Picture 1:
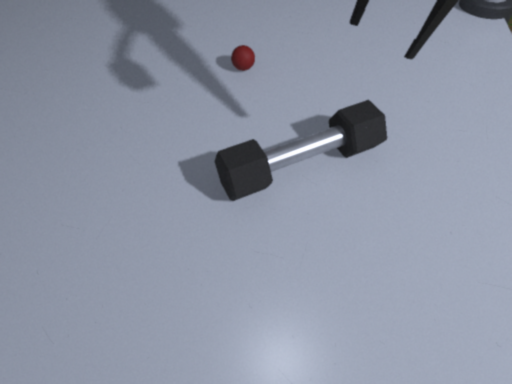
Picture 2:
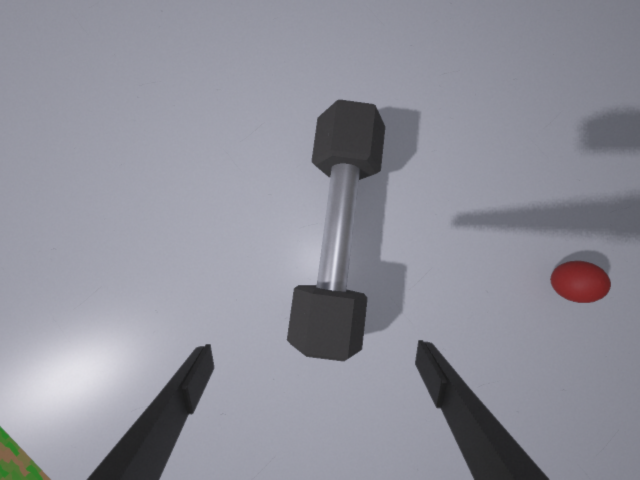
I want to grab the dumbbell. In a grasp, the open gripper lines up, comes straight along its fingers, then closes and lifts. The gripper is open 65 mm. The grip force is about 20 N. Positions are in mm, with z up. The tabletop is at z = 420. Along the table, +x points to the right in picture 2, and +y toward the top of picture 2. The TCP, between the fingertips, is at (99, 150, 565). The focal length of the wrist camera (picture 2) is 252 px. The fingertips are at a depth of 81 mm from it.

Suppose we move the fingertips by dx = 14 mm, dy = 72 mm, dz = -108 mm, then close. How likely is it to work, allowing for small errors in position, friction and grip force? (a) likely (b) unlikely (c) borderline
b
